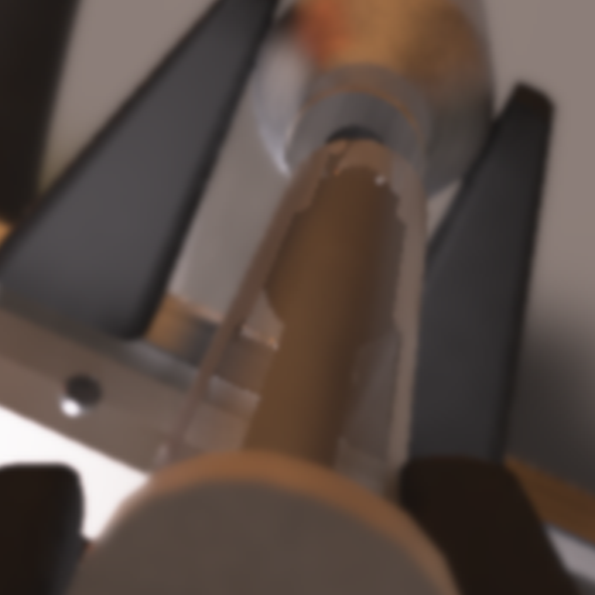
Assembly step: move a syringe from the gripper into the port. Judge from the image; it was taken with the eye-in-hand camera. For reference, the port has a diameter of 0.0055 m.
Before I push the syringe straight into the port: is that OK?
No. Shift the syringe 1.3 mm left and 0.6 mm to the far side. Then guide it straight in.
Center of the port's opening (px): [354, 157]
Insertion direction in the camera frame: [0.09, -0.13, 0.99]
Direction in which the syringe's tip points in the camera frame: [0.09, -0.14, 0.99]
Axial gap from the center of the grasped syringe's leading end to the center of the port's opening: 2.6 mm
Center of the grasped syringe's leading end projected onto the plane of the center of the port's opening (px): [370, 155]
